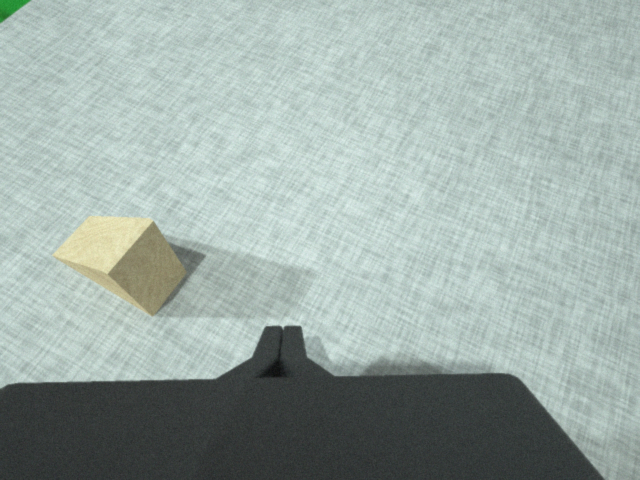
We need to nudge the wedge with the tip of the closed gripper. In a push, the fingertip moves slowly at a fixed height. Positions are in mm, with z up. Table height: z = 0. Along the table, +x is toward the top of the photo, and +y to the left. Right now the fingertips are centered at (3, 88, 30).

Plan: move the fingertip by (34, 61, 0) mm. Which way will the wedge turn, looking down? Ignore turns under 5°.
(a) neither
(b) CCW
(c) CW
a

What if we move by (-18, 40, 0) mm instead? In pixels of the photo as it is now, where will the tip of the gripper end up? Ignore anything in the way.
(158, 399)

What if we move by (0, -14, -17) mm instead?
(323, 356)
